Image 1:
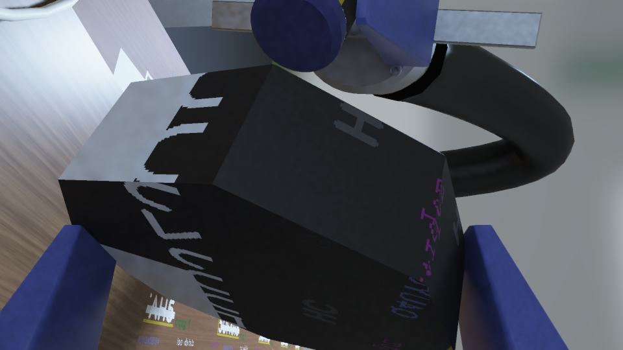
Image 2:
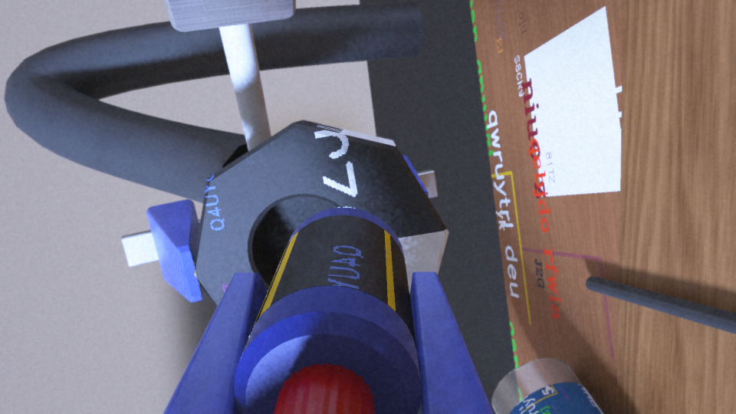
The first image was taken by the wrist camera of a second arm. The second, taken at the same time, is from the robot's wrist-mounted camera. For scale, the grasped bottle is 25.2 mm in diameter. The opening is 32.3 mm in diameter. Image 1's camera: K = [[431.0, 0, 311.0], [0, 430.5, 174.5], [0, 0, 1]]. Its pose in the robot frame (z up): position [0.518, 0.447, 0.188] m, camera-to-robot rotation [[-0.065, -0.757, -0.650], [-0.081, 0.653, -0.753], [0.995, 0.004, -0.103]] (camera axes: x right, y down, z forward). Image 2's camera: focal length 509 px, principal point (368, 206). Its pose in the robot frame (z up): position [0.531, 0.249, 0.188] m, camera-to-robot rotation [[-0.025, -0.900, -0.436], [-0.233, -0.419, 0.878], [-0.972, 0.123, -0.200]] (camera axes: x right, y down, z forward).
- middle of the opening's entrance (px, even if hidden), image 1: (303, 195)
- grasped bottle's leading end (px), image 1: (292, 35)
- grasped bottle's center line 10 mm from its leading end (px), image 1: (305, 16)
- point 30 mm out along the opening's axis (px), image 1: (338, 98)
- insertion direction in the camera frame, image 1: [-0.29, 0.80, -0.53]
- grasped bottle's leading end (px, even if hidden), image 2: (345, 260)
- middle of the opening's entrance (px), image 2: (305, 250)
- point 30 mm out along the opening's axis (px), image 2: (289, 287)
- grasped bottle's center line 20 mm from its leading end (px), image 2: (338, 308)
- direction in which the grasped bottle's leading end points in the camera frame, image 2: [0.01, -0.32, 0.95]
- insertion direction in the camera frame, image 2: [0.01, -0.20, 0.98]
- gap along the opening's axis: 40.7 mm
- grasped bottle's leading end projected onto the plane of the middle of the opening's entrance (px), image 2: (352, 217)
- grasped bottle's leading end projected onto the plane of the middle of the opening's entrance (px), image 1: (231, 157)

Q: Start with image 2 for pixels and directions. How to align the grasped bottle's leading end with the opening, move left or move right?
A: left

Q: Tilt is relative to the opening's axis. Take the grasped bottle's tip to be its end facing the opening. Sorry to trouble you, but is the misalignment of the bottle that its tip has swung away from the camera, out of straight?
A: No

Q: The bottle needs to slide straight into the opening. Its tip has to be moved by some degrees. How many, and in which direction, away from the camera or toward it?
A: 7 degrees, away from the camera.

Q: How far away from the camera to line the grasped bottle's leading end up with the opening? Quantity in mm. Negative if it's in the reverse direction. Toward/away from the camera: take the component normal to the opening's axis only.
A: 14.3

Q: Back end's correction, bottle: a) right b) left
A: b
